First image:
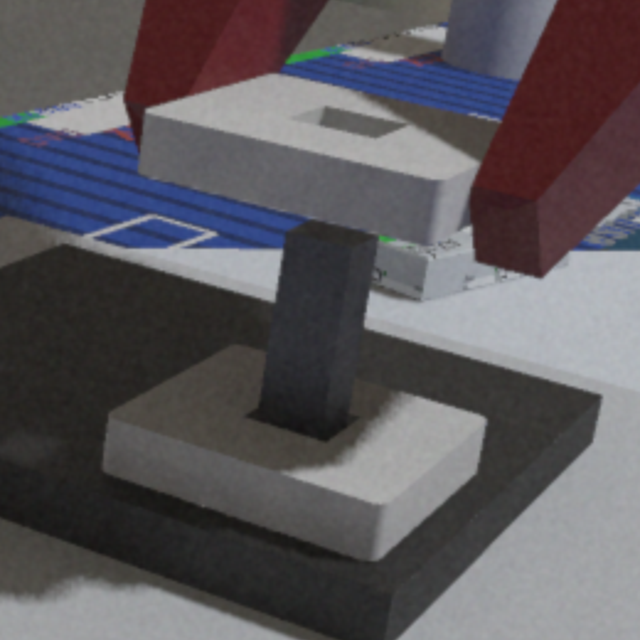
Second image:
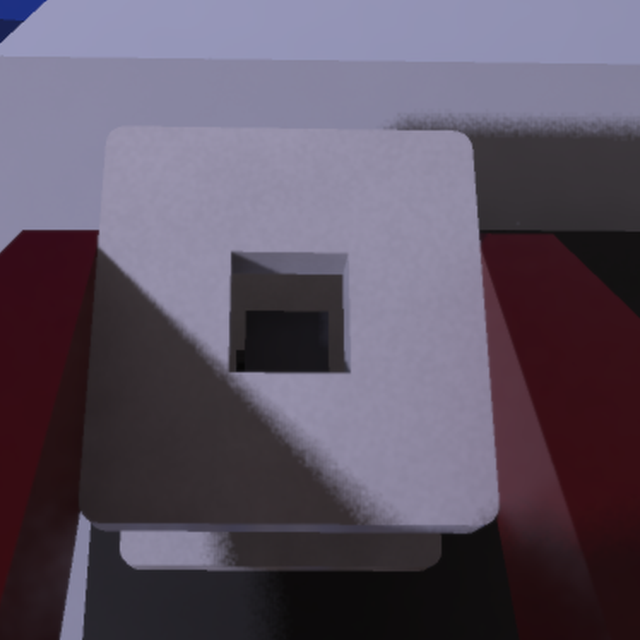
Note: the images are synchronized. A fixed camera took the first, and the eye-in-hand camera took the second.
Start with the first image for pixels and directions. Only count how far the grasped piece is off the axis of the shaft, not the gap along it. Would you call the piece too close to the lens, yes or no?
Yes
